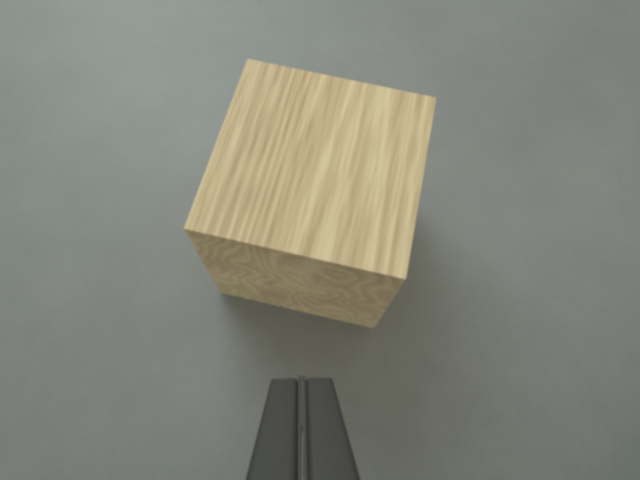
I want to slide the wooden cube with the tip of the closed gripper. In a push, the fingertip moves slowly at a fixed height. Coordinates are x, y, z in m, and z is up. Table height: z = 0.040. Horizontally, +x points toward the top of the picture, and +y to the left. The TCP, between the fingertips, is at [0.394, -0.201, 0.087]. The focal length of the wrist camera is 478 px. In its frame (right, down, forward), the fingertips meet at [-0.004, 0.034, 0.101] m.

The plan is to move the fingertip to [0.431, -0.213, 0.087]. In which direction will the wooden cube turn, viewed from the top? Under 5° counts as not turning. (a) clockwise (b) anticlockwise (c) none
b

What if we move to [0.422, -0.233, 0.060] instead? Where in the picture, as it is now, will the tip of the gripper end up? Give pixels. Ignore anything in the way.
[415, 306]

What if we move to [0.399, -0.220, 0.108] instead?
[413, 362]

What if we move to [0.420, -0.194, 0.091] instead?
[273, 277]

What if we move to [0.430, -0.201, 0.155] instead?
[306, 9]

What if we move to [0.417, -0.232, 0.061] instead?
[412, 323]

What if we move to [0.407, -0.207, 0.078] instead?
[326, 346]
